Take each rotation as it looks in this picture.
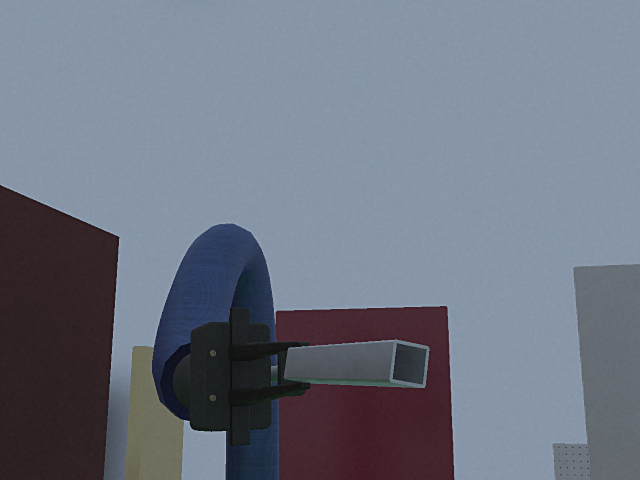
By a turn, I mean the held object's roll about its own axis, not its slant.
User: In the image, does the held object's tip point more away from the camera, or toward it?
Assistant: toward

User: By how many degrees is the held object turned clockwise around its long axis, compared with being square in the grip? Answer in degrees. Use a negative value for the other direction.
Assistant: +9.6
